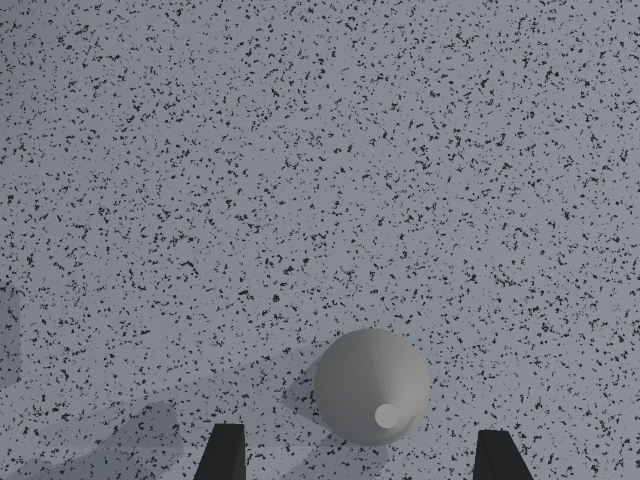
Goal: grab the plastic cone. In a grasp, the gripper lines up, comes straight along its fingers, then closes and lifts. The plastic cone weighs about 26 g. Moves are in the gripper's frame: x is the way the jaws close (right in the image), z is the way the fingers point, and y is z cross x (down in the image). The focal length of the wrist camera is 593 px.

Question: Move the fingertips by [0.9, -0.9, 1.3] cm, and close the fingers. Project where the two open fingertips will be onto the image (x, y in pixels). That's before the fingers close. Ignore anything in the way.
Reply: [280, 399] and [498, 404]

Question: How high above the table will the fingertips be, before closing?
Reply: 4.5 cm

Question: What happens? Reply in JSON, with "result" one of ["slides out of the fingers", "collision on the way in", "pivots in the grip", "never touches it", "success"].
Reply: {"result": "success"}

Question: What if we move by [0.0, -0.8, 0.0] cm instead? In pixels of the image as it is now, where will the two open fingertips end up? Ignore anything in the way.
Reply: [244, 430] and [477, 436]

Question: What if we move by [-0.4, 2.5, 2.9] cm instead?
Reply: [246, 457] and [433, 462]

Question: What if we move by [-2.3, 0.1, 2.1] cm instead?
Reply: [179, 409] and [382, 414]
